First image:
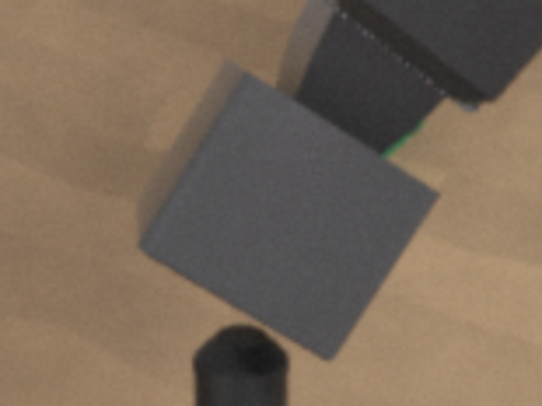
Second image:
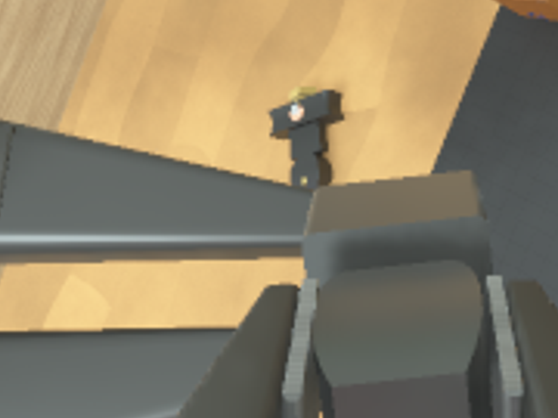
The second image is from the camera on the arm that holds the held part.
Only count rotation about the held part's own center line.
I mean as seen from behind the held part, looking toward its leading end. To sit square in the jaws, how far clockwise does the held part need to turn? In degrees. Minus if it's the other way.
6
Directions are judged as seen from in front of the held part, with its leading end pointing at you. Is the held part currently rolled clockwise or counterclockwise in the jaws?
Clockwise
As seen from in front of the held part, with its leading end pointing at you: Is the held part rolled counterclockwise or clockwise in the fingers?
Clockwise
